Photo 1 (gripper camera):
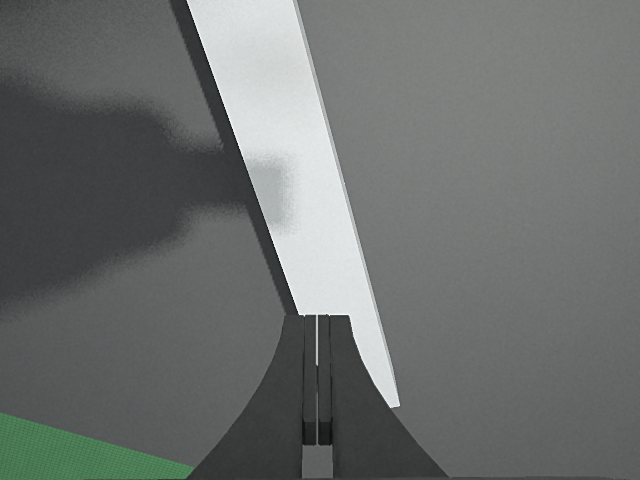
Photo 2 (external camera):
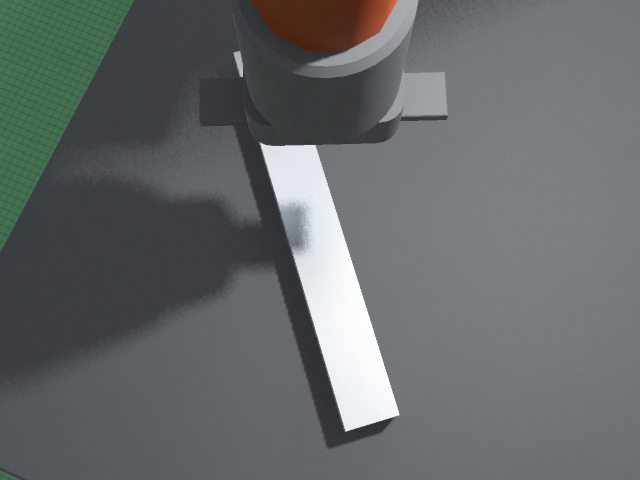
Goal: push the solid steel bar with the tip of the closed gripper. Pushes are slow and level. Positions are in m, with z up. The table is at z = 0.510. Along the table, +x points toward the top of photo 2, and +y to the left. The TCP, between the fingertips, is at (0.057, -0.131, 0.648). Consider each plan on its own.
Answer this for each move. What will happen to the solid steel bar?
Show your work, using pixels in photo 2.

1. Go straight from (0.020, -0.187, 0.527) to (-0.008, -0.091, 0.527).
Center of mass: (312, 229)
Path: (407, 253) to (259, 297)
Looking along the push, its line passes 0.034 m left of the center of mass.
Pushing on the left turns it clockwise.
Answer: It slides, and turns clockwise by about 30° (seen from above).

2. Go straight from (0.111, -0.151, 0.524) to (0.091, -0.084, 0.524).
Center of mass: (312, 229)
Path: (351, 123) to (251, 151)
Looking along the push, its line passes 0.064 m right of the center of mass.
Pushing on the right turns it counterclockwise.
Answer: It slides, and turns counterclockwise by about 20° (seen from above).

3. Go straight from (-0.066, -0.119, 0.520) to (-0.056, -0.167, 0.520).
Center of mass: (312, 229)
Path: (302, 389) to (379, 373)
Looking along the push, its line passes 0.100 m right of the center of mass.
Pushing on the right turns it counterclockwise.
Answer: It slides, and turns counterclockwise by about 15° (seen from above).

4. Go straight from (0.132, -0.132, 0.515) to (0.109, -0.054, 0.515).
Center of mass: (312, 229)
Path: (323, 99) to (208, 131)
Looking along the push, its line passes 0.089 m right of the center of mass.
Pushing on the right turns it counterclockwise.
Answer: It slides, and turns counterclockwise by about 25° (seen from above).
